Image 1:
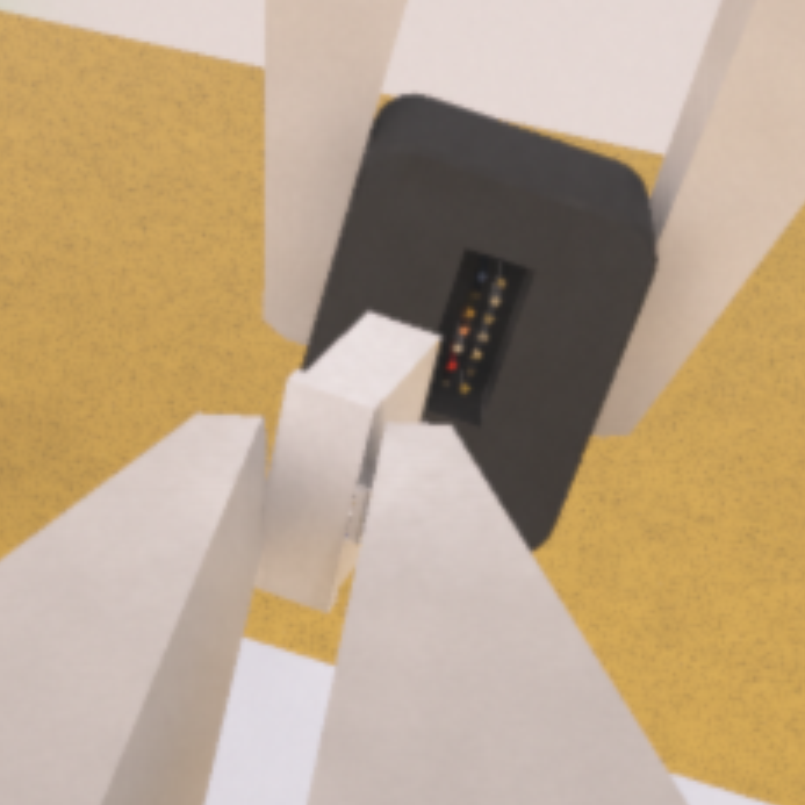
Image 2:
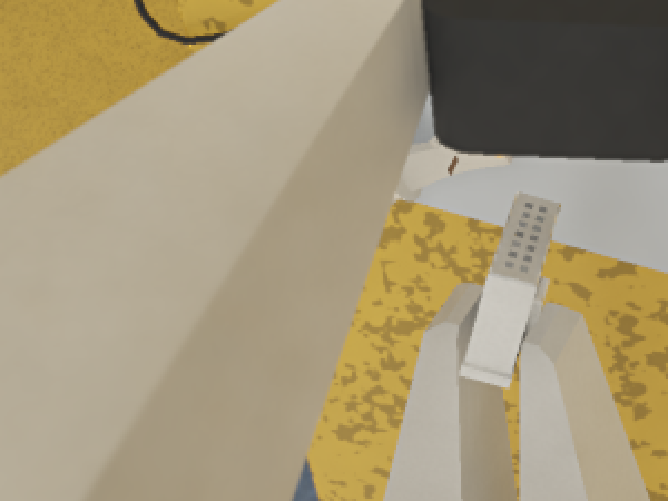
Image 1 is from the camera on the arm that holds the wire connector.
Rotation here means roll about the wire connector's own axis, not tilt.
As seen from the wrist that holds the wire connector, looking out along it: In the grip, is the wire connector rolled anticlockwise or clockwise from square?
clockwise
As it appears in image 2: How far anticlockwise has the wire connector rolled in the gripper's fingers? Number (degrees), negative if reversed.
12
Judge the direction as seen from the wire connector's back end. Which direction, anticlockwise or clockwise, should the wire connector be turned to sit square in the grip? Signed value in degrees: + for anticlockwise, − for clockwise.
12
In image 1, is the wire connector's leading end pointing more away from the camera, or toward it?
away
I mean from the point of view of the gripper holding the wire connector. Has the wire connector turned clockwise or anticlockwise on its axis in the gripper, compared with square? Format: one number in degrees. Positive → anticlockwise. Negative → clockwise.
-12
